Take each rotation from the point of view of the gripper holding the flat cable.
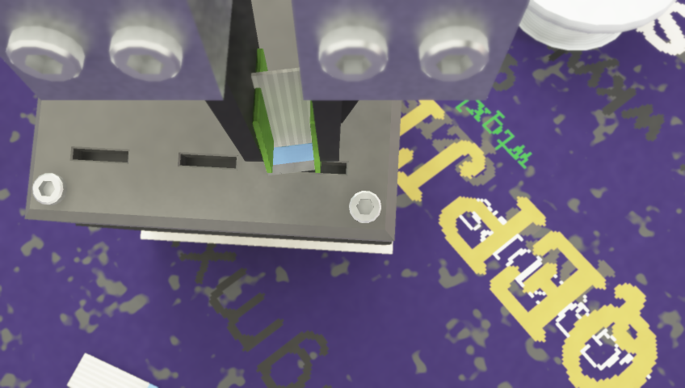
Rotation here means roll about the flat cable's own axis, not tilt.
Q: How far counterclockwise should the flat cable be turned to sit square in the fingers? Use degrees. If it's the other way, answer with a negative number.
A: -7.7
